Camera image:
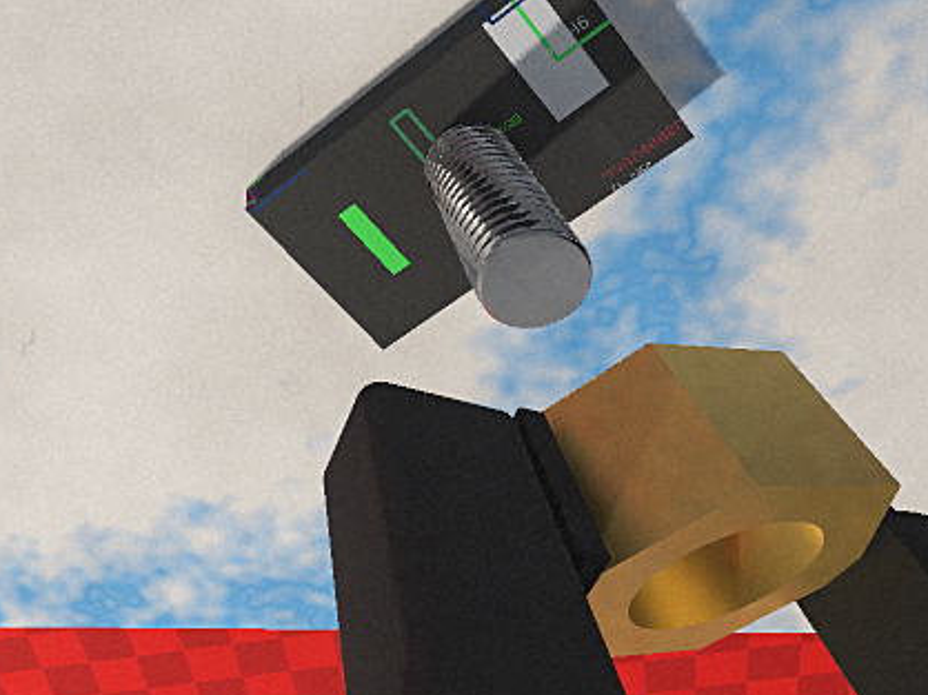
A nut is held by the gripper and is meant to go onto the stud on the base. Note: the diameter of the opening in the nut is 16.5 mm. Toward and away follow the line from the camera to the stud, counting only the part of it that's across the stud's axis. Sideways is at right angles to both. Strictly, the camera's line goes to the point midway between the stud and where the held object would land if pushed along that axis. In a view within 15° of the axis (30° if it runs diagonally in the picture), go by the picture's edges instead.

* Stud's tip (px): [535, 282]
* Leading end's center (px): [633, 438]
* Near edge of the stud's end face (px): [512, 242]
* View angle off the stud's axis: 35°
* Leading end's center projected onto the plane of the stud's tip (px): [517, 238]
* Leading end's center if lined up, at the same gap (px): [654, 494]
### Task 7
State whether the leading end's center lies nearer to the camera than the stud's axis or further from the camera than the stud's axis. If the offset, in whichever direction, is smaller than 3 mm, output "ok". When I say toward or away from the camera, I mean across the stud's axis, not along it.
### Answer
Nearer
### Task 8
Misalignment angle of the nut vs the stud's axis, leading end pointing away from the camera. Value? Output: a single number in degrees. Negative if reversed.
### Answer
-19
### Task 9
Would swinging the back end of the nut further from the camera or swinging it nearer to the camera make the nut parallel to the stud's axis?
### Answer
Nearer
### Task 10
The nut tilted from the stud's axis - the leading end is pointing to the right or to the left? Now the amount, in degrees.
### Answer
Left, 3°
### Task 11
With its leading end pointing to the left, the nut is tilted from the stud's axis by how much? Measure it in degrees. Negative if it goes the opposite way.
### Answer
3
